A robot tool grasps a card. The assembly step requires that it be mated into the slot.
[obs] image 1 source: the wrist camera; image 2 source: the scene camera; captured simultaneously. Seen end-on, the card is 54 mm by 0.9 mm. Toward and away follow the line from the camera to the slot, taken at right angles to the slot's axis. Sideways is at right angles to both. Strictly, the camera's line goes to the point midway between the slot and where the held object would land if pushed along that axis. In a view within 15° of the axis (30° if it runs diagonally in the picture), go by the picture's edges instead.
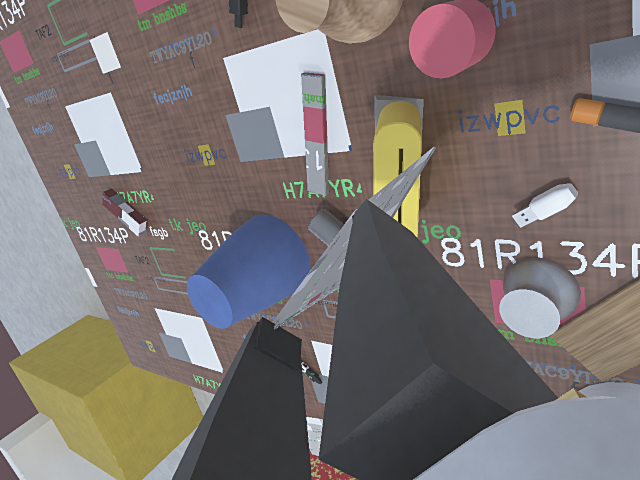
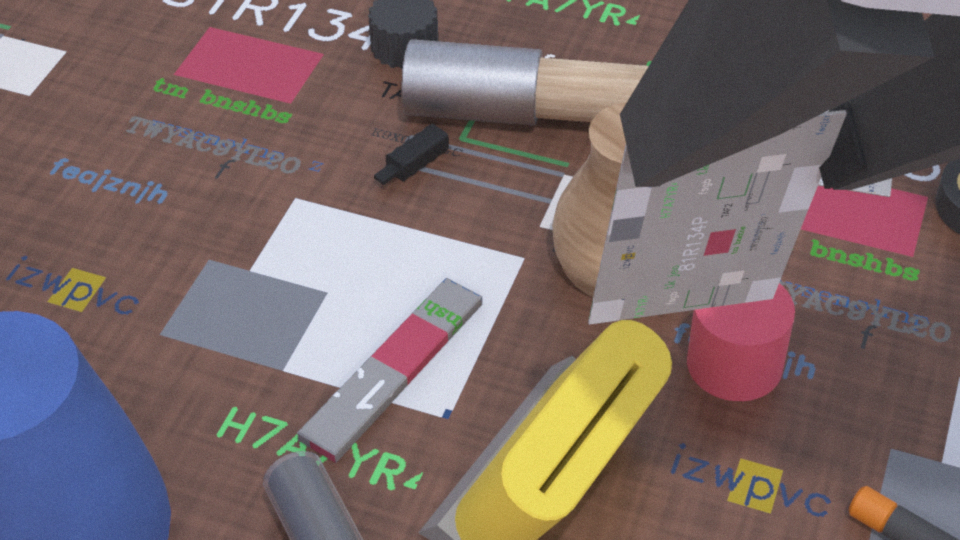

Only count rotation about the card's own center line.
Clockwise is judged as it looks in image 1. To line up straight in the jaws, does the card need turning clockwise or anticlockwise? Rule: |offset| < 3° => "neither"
anticlockwise
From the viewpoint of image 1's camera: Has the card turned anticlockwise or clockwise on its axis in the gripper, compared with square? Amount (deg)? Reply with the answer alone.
clockwise, 6°
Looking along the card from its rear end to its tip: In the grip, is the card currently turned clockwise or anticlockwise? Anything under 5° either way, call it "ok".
clockwise
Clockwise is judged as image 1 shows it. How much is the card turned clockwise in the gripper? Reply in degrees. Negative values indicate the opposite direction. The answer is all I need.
6
